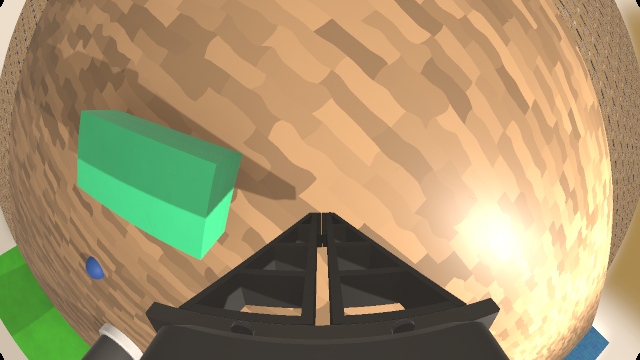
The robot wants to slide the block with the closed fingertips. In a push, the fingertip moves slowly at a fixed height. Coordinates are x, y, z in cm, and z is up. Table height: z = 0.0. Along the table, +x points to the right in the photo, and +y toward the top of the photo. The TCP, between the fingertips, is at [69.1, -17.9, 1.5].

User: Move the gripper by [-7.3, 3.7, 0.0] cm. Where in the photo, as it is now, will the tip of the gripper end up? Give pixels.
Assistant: [196, 155]

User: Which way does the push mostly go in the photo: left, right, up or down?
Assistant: left

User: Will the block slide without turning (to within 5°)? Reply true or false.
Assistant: false
